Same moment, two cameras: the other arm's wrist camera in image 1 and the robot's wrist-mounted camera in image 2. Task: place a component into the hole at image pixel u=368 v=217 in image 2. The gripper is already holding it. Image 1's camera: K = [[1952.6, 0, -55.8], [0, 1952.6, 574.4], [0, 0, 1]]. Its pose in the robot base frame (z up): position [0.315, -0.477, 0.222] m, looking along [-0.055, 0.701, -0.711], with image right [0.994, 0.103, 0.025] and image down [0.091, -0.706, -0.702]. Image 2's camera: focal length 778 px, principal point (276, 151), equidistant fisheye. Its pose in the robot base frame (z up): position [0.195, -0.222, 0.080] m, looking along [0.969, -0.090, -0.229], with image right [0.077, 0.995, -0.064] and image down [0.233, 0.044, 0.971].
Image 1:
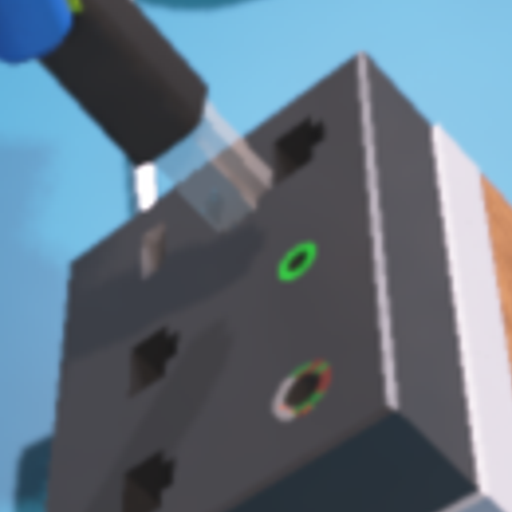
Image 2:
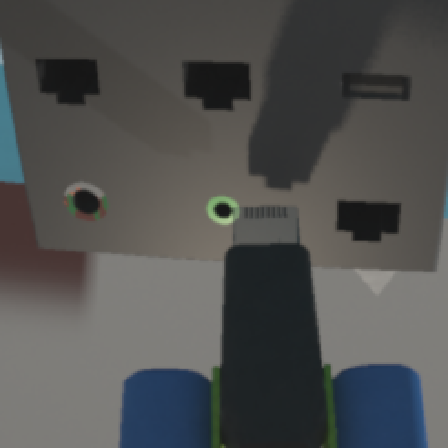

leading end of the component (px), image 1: (241, 203)
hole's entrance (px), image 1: (292, 150)
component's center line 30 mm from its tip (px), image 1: (105, 52)
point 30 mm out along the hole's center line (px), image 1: (163, 17)
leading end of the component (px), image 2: (265, 220)
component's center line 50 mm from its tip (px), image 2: (273, 431)
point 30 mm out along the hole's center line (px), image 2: (367, 321)
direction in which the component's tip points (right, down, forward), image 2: [-0.03, -0.50, 0.87]
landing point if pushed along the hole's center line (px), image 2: (269, 196)
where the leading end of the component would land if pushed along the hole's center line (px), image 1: (275, 237)
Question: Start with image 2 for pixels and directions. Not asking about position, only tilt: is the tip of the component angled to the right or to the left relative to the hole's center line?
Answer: left
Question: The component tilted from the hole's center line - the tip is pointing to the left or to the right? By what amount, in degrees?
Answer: left, 7.7 degrees
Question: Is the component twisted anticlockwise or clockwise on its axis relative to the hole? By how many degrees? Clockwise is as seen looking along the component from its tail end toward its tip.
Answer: clockwise, 0.4 degrees
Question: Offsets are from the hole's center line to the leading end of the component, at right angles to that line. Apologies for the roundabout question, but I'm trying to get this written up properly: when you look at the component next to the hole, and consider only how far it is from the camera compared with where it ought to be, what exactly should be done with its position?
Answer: Move it farther from the camera
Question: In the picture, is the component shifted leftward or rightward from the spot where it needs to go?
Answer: It's shifted leftward.
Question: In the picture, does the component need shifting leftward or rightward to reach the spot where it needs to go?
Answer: It needs shifting rightward.
